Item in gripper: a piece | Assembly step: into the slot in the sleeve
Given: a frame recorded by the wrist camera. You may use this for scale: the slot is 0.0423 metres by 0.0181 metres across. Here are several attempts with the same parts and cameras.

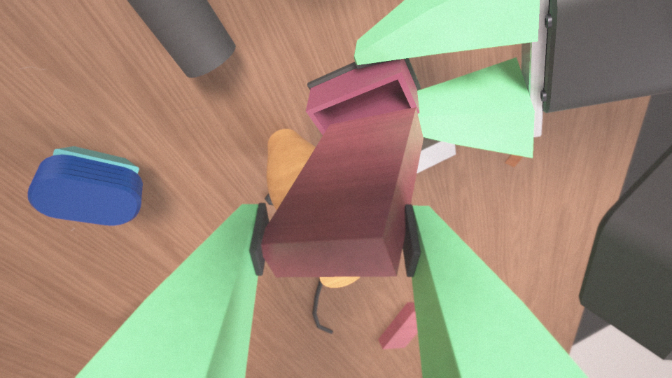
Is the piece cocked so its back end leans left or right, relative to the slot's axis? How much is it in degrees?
Left, 11 degrees

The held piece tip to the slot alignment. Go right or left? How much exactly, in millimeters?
Left, 6 mm

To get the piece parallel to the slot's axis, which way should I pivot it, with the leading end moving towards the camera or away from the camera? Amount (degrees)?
Towards, 11 degrees

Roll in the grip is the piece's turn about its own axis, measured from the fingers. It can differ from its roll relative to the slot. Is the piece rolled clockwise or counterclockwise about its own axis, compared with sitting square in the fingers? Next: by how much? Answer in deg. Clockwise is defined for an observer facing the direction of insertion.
Counterclockwise, 21 degrees

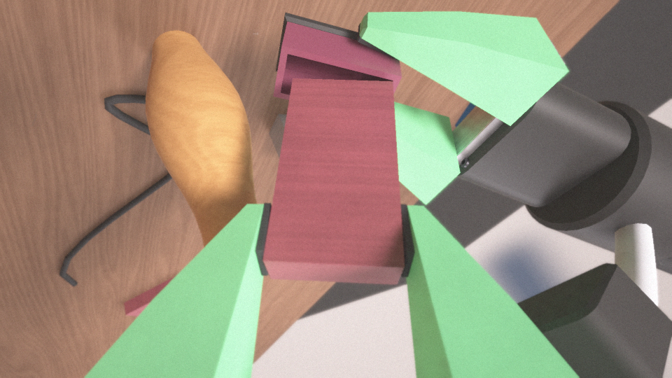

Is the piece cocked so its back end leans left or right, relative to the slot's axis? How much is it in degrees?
Left, 1 degree

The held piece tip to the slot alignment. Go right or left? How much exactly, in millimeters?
Left, 3 mm

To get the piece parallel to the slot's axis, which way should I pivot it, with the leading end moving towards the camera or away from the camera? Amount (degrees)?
Away, 6 degrees

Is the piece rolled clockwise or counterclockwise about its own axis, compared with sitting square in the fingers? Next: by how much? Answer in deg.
0 degrees

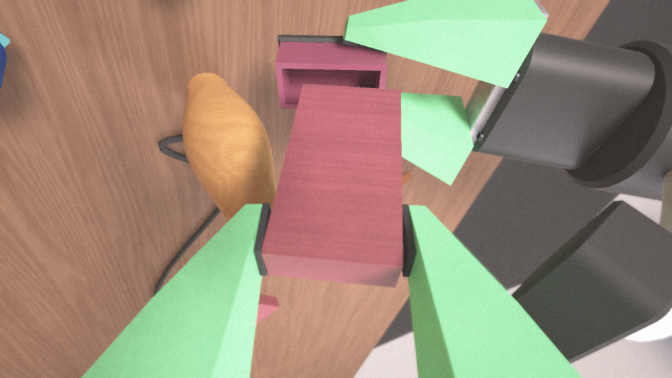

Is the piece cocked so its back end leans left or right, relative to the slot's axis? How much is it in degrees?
Left, 4 degrees

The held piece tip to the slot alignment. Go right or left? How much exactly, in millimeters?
Left, 9 mm

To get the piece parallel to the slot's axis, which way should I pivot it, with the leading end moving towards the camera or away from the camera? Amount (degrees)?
Away, 5 degrees

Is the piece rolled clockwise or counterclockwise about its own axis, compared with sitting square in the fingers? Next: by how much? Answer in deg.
0 degrees

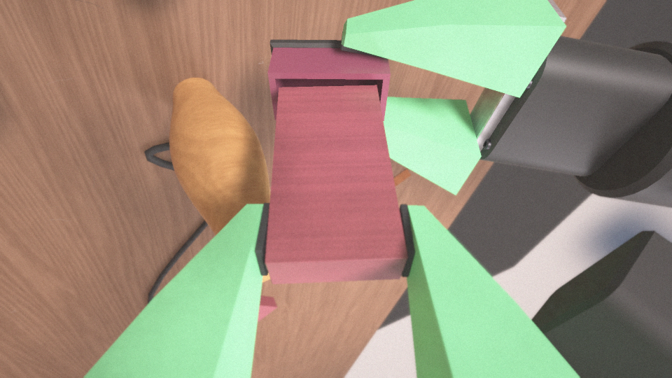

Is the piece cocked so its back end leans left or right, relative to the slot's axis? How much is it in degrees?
Right, 3 degrees

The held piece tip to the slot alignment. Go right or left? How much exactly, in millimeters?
0 mm

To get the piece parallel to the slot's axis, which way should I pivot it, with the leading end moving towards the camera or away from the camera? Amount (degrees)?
Away, 3 degrees

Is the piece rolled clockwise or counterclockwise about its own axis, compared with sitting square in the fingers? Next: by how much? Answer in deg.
0 degrees

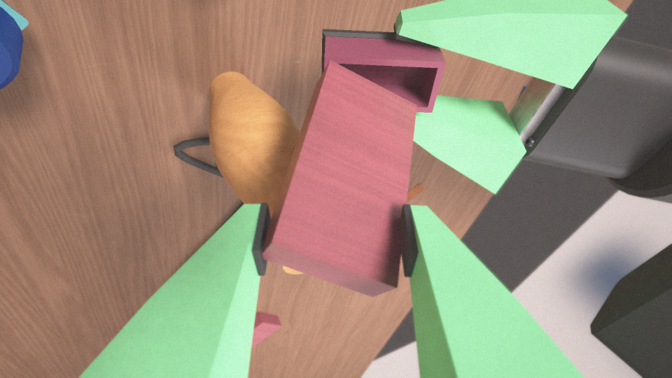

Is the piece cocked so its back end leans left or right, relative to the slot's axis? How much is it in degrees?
Left, 13 degrees

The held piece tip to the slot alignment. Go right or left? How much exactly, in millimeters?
Right, 6 mm

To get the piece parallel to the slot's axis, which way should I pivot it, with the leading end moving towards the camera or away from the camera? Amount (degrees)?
Away, 10 degrees

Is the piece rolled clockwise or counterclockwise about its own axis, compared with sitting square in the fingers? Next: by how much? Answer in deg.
Clockwise, 25 degrees

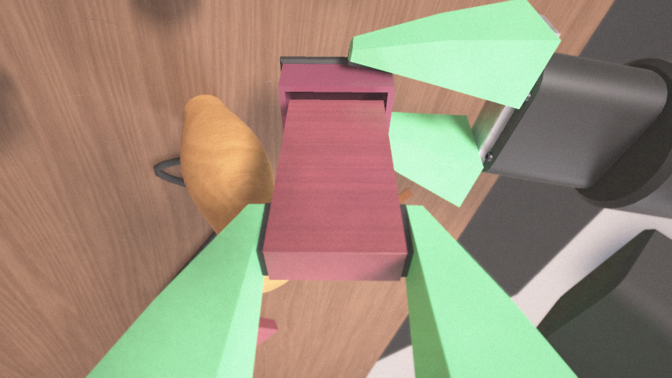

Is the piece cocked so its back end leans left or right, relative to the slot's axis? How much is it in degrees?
0 degrees

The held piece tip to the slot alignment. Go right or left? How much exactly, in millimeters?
0 mm

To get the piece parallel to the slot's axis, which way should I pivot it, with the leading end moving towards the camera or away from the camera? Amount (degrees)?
0 degrees

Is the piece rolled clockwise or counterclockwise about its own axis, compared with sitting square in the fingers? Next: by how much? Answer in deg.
0 degrees

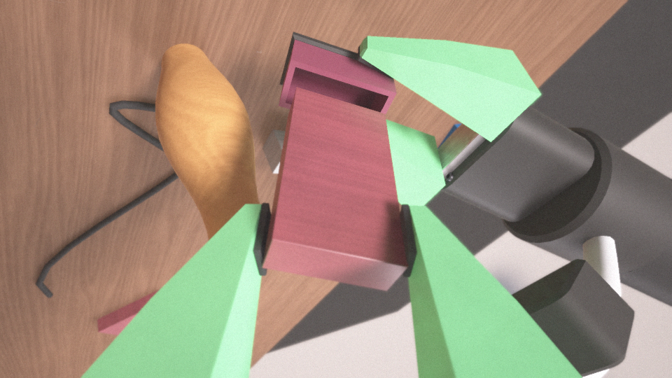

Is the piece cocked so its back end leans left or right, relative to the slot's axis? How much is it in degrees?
0 degrees

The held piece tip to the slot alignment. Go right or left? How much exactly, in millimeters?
0 mm

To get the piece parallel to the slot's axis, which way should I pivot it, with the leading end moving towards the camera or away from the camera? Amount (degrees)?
0 degrees

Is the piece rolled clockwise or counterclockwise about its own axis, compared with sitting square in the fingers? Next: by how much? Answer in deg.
Clockwise, 19 degrees
